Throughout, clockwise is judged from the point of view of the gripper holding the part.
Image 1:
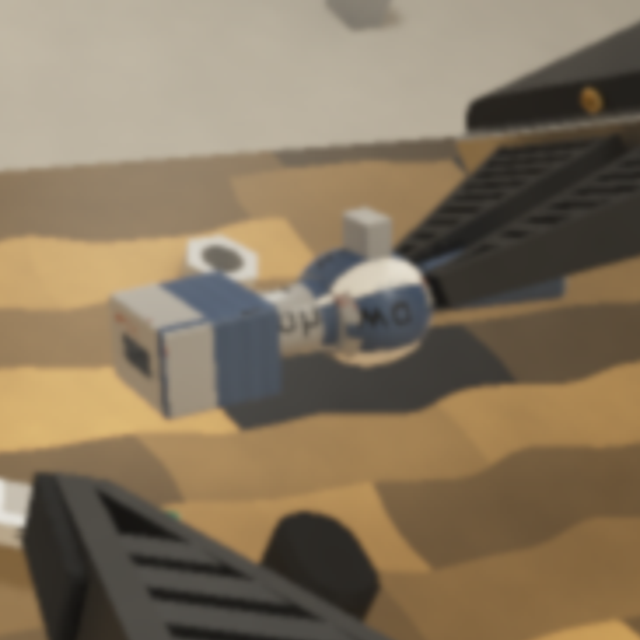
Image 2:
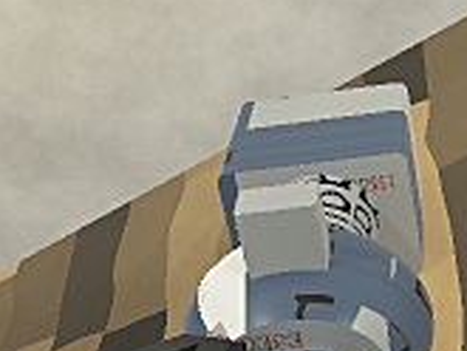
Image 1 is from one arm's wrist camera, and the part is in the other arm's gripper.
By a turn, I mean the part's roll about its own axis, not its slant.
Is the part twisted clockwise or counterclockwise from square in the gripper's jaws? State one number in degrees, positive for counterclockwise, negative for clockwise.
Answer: 16.5

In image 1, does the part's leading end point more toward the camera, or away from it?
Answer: Toward

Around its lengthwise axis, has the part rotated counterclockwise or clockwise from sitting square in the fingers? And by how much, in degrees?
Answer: Counterclockwise, 16.5°
